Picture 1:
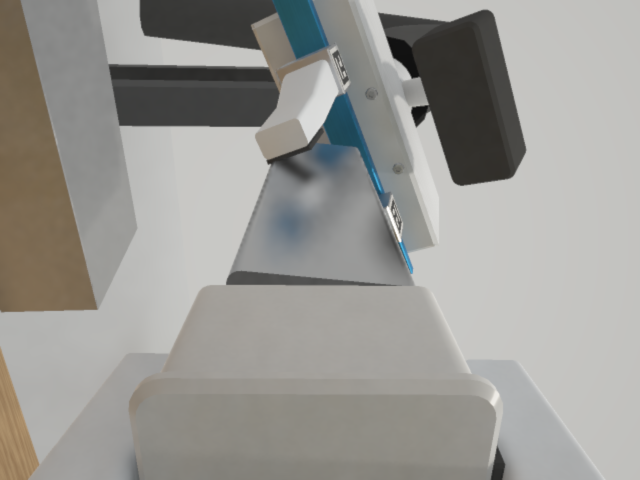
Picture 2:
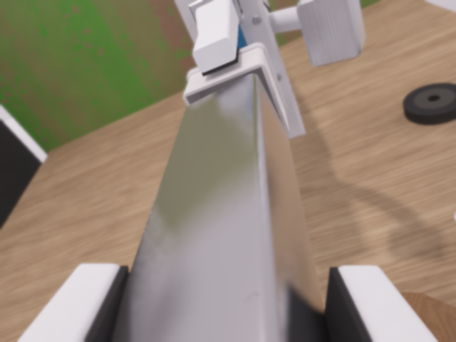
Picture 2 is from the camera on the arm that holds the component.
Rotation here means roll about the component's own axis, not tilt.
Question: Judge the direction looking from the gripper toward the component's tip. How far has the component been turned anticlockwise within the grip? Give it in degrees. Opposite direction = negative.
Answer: +29
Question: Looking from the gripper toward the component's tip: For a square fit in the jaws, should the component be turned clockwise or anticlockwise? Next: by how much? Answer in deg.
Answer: Clockwise, 29°
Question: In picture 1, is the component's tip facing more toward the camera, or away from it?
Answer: Toward
